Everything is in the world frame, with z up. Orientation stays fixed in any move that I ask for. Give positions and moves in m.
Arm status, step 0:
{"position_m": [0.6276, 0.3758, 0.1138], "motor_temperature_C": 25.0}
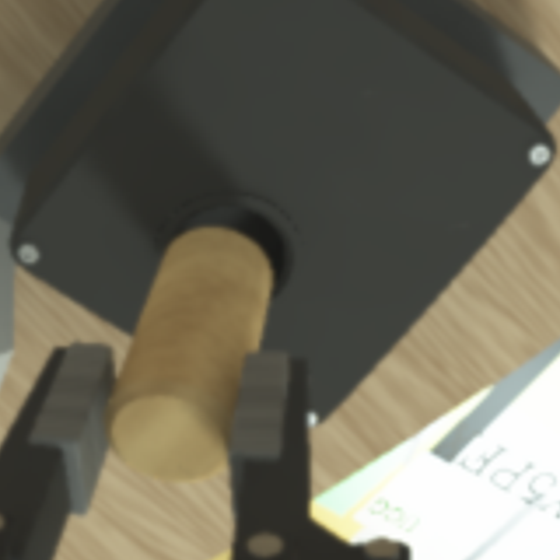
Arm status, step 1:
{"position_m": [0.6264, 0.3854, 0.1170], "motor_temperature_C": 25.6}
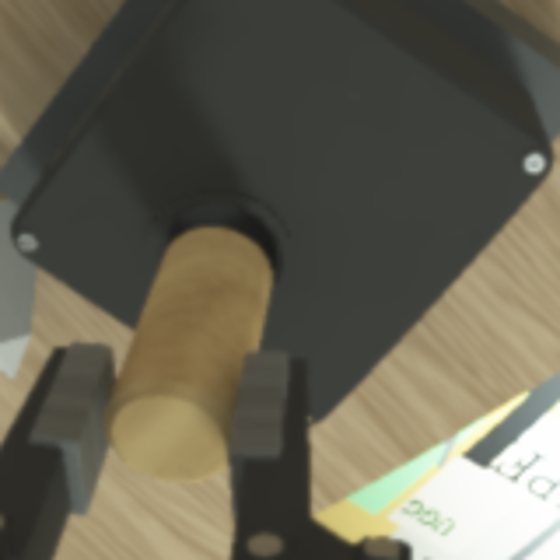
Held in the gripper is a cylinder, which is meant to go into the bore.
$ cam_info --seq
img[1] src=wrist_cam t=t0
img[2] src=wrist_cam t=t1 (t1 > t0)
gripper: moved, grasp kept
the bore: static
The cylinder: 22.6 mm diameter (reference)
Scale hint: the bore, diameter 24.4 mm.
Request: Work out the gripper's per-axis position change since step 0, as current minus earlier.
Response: [-0.0012, 0.0096, 0.0032]
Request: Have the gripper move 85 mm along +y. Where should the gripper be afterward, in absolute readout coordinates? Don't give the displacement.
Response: [0.6264, 0.4704, 0.1170]
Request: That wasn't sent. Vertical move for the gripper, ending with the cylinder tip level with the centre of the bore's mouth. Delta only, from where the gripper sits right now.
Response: [0.0000, 0.0000, -0.0103]
